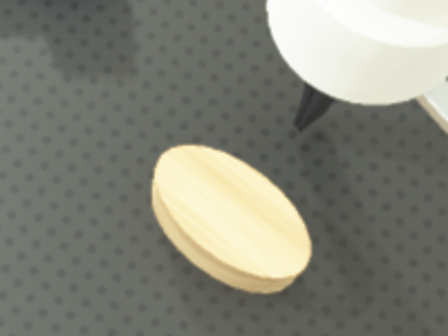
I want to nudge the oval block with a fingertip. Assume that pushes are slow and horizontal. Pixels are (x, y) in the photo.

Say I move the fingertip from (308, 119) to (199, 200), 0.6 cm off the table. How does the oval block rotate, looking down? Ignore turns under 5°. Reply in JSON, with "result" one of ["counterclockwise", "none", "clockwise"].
{"result": "counterclockwise"}
